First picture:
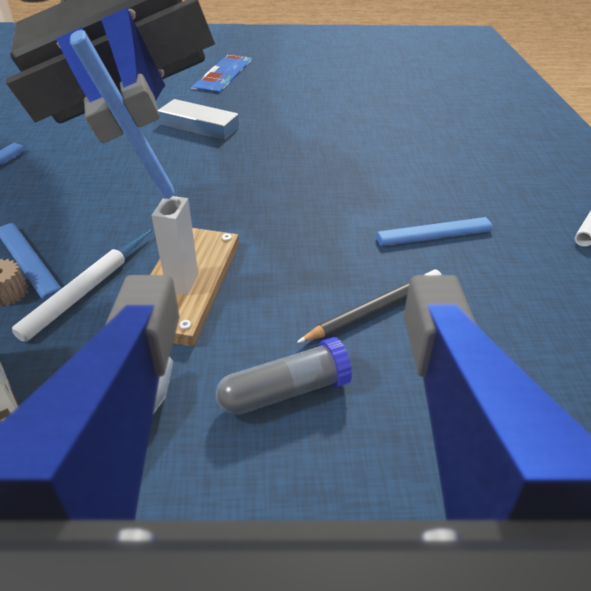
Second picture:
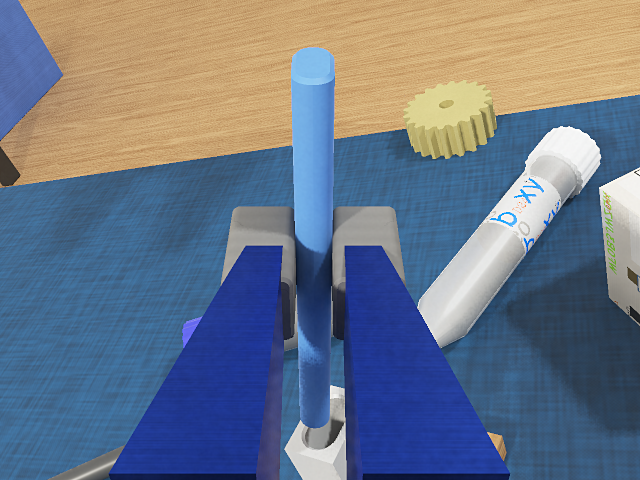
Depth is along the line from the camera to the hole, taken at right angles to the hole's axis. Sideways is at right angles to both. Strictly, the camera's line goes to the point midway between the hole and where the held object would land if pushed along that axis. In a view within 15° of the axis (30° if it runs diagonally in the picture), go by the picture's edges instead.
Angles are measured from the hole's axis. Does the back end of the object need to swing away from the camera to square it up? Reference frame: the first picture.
Yes
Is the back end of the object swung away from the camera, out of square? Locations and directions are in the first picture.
No
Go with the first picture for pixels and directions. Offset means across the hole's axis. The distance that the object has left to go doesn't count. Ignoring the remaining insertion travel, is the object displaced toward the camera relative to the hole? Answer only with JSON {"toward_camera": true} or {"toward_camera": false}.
{"toward_camera": false}
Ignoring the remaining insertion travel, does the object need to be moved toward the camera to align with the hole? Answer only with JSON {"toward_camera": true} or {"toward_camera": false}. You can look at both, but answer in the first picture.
{"toward_camera": true}
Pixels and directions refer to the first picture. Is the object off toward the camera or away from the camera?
away from the camera
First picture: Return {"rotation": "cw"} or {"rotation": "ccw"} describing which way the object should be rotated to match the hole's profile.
{"rotation": "cw"}
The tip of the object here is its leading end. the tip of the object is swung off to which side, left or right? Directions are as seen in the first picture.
right
